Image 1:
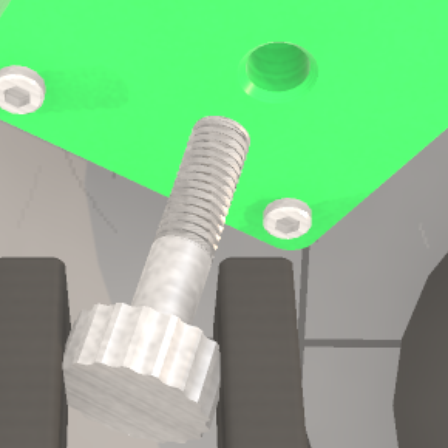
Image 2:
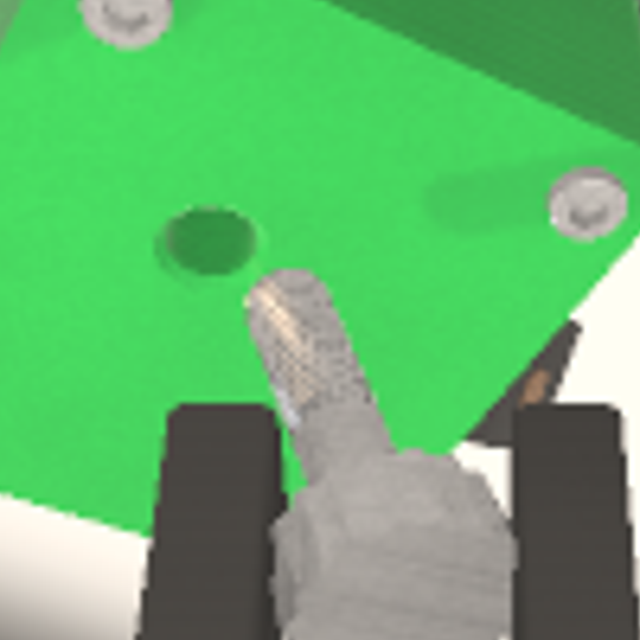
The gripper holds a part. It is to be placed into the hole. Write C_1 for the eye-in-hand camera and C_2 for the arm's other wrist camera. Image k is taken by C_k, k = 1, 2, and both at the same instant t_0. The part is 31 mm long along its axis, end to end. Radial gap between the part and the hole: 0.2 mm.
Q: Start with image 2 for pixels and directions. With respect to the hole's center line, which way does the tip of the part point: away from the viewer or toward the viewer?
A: Away
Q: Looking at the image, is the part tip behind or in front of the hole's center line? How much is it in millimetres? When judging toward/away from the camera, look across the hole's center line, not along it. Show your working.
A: Image 2: tip at (285,302), hole at (211,250)
Image 1: tip at (222,134), hole at (277,73)
Let g be the gap along the axis, d the offset away from image 2's camera, and s the offset to the right in image 2
s ≈ 5.1 mm
In image 2 it looks 3.3 mm out along the axis: 0.68 g + 0.74 d - 0.02 s = 3.3
In image 1 it looks 5.7 mm out along the axis: 0.67 g - 0.73 d - 0.13 s = 5.7
Solving: g = 7.2 mm, d = -2.1 mm
=> In front, 2.1 mm
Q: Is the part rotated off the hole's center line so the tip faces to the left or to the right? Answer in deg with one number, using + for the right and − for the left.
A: -12
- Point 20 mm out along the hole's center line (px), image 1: (276,223)
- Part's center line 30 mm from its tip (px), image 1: (133,398)
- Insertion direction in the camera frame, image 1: [0.07, -0.82, 0.57]
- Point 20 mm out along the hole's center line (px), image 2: (208,463)
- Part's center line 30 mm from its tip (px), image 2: (407,605)
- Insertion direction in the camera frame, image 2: [-0.07, -0.79, 0.60]
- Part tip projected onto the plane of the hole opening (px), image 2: (284,229)
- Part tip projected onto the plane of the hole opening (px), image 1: (224,83)
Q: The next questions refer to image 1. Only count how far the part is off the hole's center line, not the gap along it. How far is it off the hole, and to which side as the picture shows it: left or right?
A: 5.3 mm to the left
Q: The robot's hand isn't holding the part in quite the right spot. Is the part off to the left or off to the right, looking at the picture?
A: It's off to the left.
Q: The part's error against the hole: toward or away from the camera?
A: Away
